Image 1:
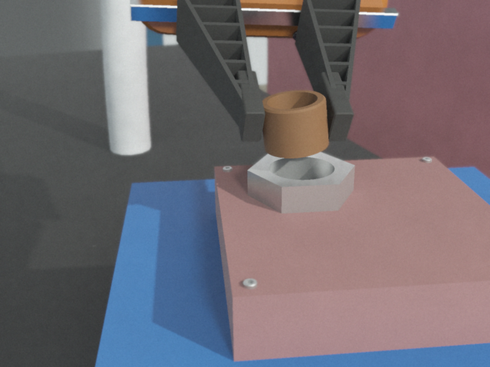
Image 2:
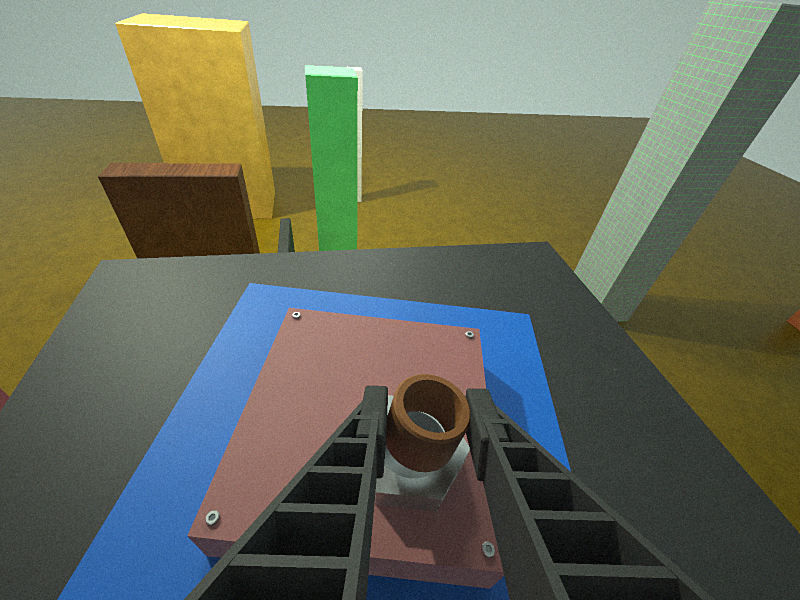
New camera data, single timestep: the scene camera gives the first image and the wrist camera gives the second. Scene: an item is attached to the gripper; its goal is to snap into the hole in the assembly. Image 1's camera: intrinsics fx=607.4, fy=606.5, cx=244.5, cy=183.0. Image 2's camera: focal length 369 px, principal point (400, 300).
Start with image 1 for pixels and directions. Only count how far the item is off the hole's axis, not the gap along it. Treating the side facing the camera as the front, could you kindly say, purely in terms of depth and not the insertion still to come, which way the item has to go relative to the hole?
Toward the front
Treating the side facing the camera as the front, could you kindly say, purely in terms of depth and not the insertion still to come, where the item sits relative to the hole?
Behind it
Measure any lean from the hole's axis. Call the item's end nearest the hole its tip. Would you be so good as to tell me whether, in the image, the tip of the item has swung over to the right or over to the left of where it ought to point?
It has swung 6° over to the right.
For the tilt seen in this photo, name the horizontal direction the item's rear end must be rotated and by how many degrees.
Right, 6°
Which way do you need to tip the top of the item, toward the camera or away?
away
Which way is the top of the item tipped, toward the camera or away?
toward
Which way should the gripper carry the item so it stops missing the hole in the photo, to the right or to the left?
It should carry it to the right.
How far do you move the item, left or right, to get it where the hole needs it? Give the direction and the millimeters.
2.2 mm right
